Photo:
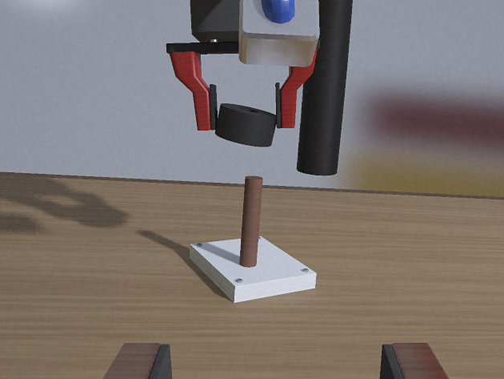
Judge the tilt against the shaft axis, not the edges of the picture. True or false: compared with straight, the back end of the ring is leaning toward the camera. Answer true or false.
true
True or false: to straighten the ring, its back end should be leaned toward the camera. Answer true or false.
false
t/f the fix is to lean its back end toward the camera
false
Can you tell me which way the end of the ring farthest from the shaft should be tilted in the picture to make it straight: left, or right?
Left
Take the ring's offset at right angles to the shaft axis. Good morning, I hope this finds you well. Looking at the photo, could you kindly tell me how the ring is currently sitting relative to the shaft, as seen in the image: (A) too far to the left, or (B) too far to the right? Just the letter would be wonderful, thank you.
A
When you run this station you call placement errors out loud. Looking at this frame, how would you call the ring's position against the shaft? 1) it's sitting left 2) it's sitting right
1
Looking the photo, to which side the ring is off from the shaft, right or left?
Left
